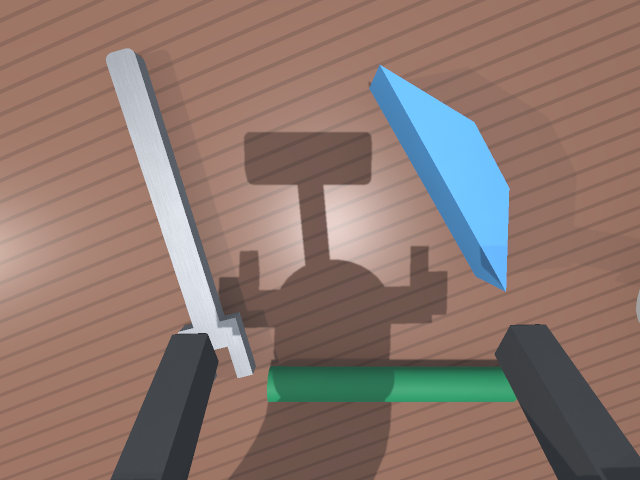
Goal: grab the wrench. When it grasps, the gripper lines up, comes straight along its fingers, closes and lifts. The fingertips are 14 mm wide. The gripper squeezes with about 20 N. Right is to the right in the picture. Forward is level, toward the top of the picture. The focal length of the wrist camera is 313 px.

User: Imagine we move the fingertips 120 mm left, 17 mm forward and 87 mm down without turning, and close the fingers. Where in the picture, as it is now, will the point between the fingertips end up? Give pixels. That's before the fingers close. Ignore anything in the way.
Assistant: [131, 245]

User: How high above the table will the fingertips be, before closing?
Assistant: 8 mm

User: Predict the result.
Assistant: It's held firmly, and lifts cleanly.

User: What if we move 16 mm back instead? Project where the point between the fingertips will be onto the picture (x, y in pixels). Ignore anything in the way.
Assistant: [356, 389]

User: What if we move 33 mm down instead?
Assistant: [347, 305]

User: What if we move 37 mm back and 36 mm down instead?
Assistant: [346, 383]
